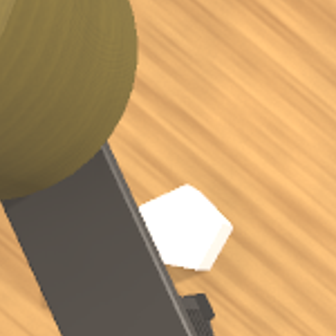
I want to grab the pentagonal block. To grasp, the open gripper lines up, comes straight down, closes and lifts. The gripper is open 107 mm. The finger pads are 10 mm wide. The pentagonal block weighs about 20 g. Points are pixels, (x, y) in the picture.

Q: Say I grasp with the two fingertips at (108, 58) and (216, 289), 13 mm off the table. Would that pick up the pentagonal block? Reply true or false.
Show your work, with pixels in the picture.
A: Way in: clear.
The fingers overlap it by 16 mm from their tips.
Width at the pads: 32 mm
Once gripped, the pads press on it head-on.
Weight: about 20 g
Center of mass: (185, 230), 2 mm horizontally from the middle of where it's gripped
The pads can hold that.
Answer: true
